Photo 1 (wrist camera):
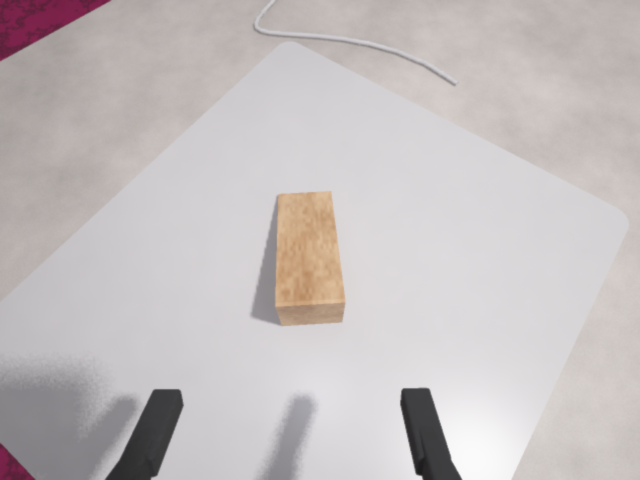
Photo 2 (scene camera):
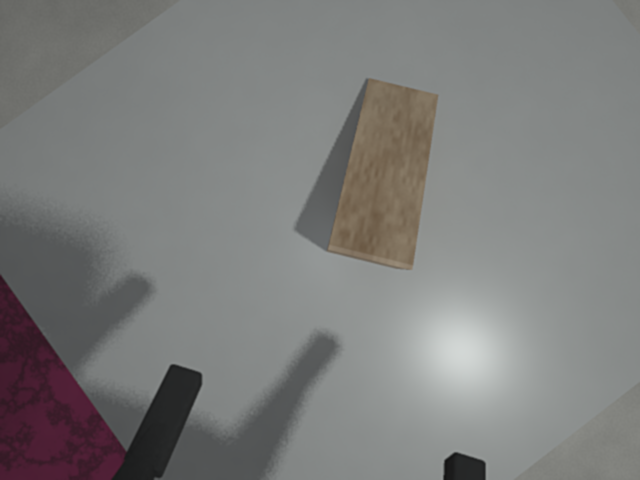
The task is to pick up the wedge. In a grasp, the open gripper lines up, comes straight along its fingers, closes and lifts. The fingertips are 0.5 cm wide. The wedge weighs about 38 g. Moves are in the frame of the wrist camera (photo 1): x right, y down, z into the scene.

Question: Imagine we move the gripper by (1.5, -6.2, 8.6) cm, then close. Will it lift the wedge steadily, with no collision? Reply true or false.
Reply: false

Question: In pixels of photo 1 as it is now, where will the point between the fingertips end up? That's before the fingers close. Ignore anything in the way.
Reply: (330, 222)

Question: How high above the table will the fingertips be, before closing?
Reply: 4.1 cm

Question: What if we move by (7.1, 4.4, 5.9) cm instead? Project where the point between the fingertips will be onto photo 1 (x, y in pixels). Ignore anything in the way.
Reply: (450, 444)

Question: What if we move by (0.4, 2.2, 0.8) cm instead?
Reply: (305, 451)
